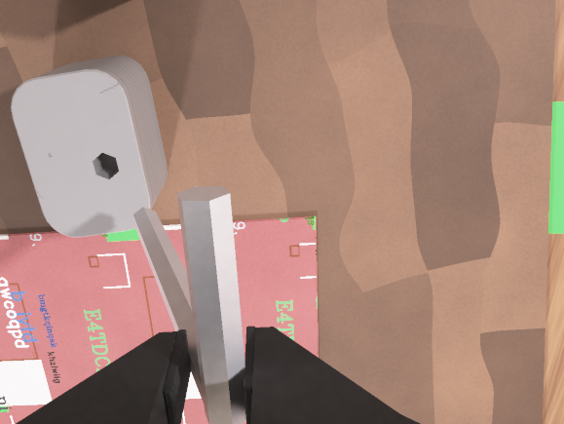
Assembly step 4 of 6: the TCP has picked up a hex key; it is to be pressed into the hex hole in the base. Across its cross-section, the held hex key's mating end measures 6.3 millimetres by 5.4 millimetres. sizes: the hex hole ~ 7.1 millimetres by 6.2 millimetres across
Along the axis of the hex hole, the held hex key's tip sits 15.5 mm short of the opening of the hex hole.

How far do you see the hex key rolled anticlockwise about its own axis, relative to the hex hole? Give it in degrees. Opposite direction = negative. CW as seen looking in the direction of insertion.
-4

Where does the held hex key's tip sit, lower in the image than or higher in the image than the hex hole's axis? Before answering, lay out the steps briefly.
Tip at [145, 218], hex hole at [105, 166]
Gap along the axis ≈ 15.5 mm
Pushed straight in, it lands at [155, 198]
Its miss has a component of 32.3 px toward the bottom of the picture
Scale that way ≈ 3.77 px/mm
Offset = 32.3 / 3.77 = 8.6 mm
Final answer: lower

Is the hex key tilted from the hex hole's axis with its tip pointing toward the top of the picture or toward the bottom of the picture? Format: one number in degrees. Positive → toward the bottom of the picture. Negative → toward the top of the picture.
1

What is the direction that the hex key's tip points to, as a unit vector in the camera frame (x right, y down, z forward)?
[-0.27, -0.44, 0.86]

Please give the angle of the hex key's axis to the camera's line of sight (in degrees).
19

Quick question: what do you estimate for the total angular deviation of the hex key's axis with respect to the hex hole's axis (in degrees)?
18
